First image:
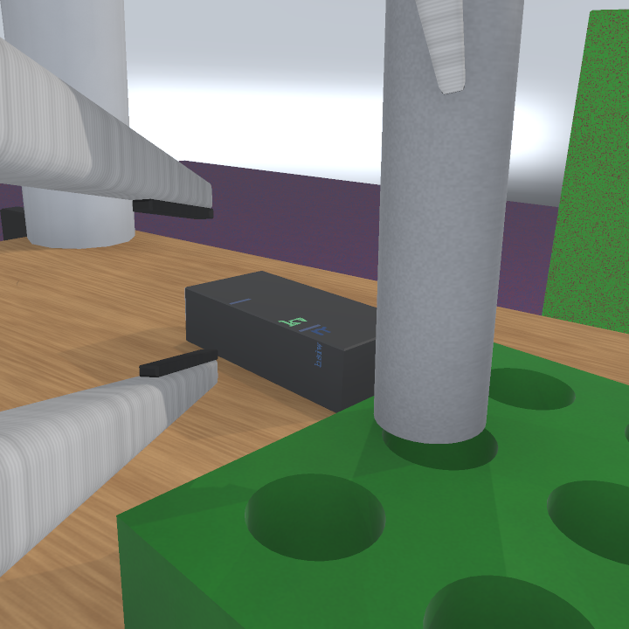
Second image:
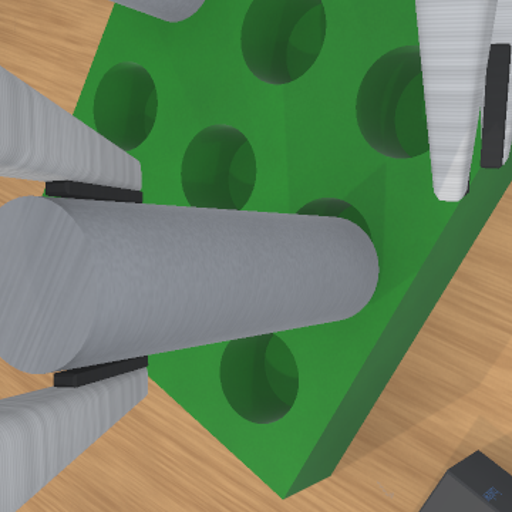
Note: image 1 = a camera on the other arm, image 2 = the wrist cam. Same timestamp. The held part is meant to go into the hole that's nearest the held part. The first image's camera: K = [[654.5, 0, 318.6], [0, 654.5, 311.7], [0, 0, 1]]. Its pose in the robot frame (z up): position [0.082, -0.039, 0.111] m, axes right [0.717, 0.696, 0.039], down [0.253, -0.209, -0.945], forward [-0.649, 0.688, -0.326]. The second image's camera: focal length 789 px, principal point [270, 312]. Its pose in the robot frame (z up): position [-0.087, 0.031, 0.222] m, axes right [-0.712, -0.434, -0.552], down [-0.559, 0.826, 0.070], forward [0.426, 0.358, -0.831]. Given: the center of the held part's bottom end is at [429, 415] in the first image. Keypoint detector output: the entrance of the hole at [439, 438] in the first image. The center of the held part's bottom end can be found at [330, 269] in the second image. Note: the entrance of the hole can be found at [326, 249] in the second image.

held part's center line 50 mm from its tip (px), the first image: [440, 223]
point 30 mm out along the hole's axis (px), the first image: [451, 326]
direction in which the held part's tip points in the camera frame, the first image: [0.00, 0.95, 0.32]
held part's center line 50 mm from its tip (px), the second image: [227, 274]
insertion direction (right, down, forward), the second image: [0.55, -0.07, 0.83]
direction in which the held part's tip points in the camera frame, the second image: [0.52, -0.07, 0.85]
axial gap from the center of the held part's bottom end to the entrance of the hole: 3 mm
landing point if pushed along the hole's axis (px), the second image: [336, 268]
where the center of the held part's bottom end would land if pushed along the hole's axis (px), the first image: [428, 426]
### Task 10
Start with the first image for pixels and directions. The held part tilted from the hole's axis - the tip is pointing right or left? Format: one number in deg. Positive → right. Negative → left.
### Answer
2
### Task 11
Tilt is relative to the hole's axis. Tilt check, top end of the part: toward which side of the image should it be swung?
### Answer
Right
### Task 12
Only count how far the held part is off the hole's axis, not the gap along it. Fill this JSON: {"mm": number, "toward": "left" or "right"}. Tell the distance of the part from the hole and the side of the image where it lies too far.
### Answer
{"mm": 3, "toward": "left"}
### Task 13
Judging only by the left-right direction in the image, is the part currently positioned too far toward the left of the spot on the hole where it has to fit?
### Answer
Yes
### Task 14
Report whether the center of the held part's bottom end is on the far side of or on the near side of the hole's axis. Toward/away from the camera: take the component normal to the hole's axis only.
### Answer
far side
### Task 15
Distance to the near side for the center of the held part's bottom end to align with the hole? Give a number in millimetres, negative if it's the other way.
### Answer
5
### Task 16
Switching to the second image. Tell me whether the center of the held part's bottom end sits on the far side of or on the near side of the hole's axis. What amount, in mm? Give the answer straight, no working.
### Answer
near side, 3 mm
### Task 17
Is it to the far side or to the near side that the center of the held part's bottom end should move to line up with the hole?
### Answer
far side
